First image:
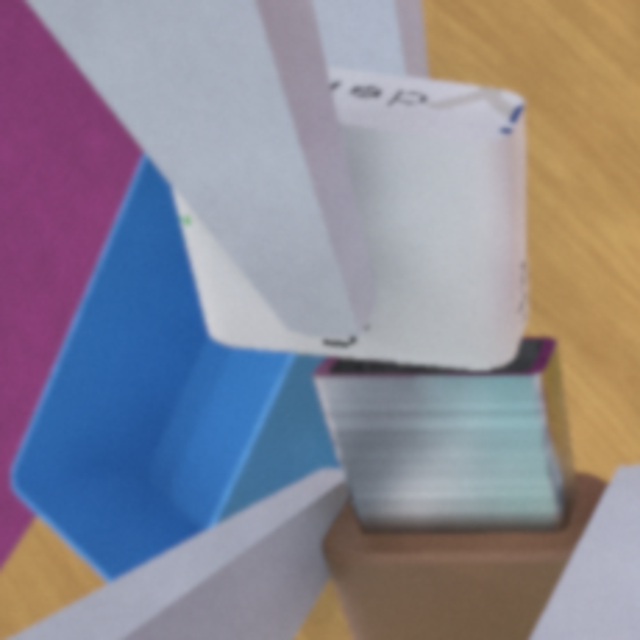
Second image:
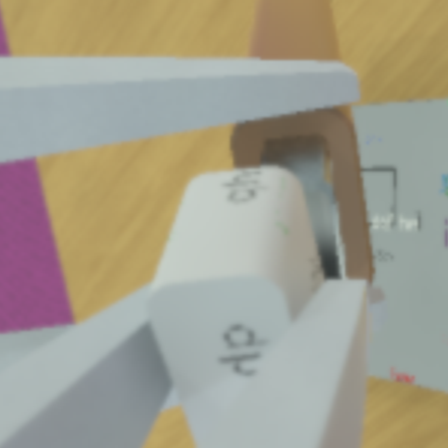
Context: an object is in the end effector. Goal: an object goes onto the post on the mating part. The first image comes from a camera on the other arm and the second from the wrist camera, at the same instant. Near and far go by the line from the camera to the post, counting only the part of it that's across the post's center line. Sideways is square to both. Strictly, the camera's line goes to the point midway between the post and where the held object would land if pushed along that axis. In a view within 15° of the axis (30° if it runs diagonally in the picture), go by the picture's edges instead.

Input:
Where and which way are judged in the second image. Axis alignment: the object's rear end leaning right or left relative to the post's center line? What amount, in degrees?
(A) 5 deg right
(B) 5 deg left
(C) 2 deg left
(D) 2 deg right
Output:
B

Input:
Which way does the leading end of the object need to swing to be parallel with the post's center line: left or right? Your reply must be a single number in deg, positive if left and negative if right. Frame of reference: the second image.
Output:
5

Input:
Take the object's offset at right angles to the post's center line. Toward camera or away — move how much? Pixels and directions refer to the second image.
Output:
2.2 mm away from the camera.

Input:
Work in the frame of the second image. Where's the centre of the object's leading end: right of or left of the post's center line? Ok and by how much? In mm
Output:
Left, 4.0 mm

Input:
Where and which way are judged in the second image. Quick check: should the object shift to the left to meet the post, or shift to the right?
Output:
It should shift to the right.

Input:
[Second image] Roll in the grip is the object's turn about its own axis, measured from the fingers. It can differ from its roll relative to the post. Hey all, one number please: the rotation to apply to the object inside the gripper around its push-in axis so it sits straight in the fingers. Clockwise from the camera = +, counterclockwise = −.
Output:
3°

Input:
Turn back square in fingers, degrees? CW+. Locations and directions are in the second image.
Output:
+3°

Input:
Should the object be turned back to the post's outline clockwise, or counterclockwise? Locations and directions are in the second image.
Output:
clockwise

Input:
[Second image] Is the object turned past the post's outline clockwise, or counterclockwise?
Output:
counterclockwise

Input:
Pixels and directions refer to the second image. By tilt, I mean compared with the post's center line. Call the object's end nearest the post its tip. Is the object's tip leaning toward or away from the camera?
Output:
It's leaning toward the camera.

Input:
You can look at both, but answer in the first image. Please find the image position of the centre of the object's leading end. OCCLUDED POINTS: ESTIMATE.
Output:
[377, 324]

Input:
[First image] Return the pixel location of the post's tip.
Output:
[438, 356]

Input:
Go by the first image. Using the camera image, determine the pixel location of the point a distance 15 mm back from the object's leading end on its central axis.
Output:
[353, 133]

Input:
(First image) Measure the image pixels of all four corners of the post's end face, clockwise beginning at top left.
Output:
[343, 339], [559, 337], [542, 375], [307, 377]

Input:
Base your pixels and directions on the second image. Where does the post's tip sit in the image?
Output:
[307, 268]

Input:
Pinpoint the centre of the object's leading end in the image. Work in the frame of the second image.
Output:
[265, 267]

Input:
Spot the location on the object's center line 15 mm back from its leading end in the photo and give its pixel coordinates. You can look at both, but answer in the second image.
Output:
[246, 366]

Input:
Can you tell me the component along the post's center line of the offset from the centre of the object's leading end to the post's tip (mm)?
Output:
4.5 mm

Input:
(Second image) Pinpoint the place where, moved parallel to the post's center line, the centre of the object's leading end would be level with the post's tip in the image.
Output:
[266, 248]

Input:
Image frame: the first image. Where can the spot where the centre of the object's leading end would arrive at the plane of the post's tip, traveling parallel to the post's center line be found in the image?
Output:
[390, 376]

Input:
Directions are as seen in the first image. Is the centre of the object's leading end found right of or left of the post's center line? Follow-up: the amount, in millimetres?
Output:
Left, 4.0 mm

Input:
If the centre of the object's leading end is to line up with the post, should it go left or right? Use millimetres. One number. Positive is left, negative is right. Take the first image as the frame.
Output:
-4.0
